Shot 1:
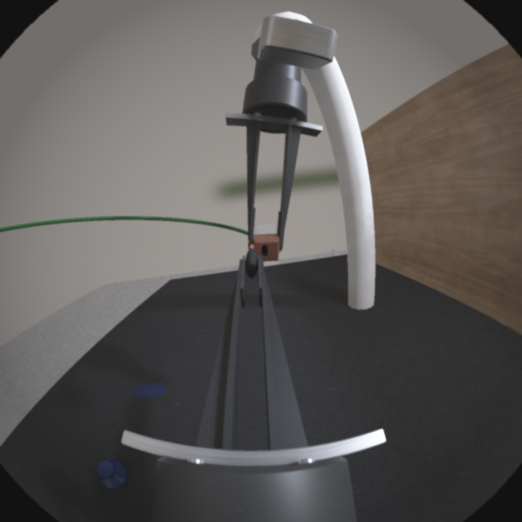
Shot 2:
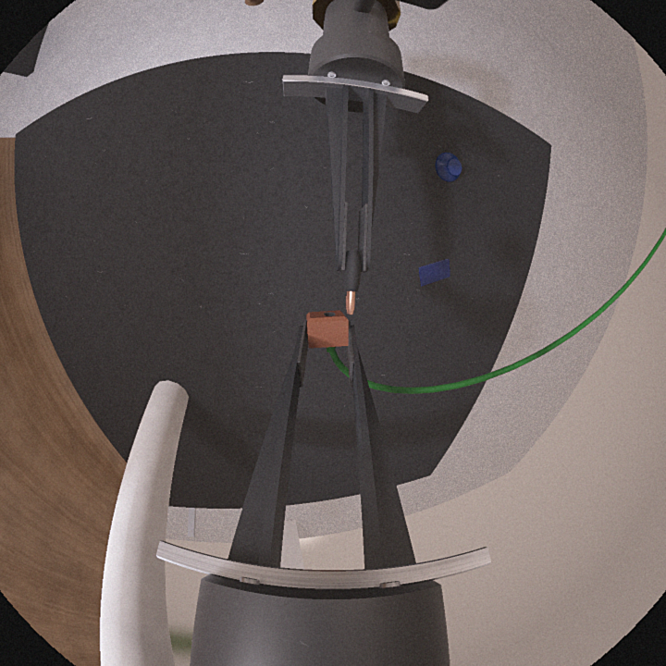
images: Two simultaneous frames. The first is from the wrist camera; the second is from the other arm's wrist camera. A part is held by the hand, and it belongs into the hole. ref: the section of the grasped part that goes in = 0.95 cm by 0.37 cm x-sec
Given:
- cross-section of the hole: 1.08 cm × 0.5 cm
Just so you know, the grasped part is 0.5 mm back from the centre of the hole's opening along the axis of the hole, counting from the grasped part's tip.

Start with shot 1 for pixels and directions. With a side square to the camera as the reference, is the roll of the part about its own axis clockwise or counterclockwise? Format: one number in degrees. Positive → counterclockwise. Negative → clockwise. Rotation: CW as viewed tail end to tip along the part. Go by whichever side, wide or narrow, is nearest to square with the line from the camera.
0.7

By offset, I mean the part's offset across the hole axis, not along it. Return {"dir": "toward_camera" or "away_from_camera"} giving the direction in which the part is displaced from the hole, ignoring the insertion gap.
{"dir": "toward_camera"}

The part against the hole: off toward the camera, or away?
toward the camera
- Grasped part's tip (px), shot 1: (252, 247)
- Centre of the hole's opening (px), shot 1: (264, 251)
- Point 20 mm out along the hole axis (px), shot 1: (268, 261)
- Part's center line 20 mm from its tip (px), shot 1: (251, 260)
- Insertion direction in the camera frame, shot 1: [-0.11, -0.46, 0.88]
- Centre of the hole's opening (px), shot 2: (329, 314)
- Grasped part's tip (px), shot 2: (349, 313)
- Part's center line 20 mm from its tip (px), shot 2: (351, 277)
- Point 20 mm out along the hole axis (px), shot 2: (328, 278)
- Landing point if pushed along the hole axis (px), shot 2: (349, 314)
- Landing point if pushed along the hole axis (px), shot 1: (251, 247)

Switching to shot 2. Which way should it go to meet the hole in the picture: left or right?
Left

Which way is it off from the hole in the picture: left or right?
Right

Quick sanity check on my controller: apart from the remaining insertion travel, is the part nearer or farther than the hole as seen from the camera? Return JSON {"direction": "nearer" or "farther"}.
{"direction": "nearer"}

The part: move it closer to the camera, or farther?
Farther

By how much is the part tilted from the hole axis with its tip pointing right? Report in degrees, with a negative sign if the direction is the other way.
-4.1

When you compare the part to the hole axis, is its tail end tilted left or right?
Right
